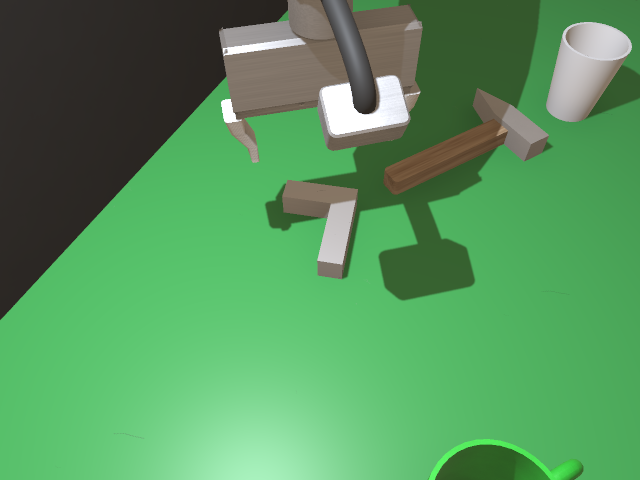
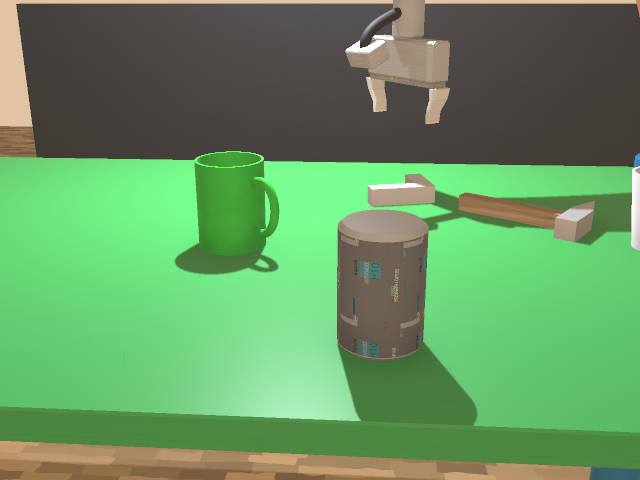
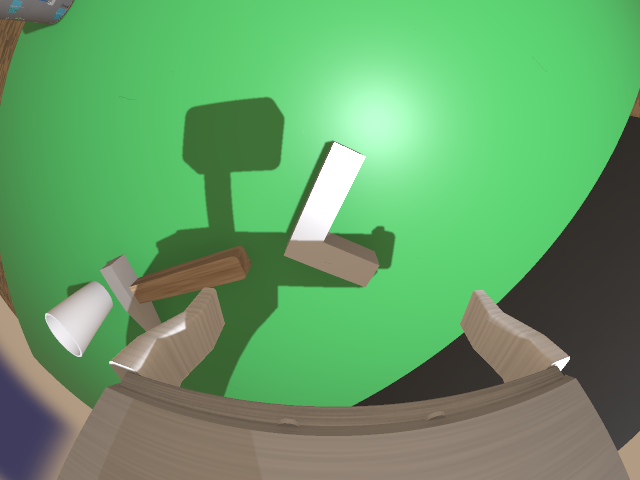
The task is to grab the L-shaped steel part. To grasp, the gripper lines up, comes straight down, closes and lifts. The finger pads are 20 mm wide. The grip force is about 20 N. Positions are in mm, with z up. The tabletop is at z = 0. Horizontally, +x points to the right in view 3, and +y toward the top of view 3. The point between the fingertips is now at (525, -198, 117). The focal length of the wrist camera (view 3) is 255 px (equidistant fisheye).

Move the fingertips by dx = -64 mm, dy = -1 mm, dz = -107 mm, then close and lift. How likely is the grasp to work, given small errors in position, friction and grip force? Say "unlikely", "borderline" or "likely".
unlikely

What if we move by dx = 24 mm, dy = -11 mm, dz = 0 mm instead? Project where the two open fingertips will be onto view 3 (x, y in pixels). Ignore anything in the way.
(277, 330) and (497, 321)
